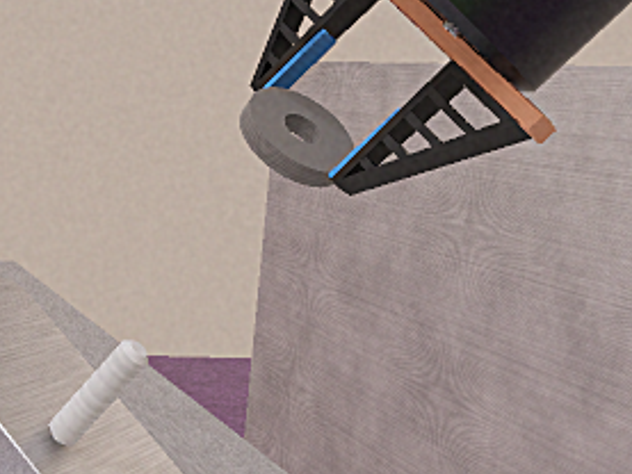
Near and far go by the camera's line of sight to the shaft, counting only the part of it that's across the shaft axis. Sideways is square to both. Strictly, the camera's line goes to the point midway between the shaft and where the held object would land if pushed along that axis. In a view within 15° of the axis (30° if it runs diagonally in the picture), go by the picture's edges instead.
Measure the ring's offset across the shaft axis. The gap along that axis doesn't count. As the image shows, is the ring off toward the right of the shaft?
No
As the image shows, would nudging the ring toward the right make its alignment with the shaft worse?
No
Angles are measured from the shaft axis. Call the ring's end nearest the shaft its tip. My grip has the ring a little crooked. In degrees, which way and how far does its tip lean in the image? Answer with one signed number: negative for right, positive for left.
-5°
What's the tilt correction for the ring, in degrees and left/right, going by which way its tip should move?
5° left
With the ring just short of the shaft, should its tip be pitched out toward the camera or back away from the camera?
Out toward the camera
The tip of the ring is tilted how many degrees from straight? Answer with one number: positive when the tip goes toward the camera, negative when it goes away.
-18°
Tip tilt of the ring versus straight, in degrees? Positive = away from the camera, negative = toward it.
+18°
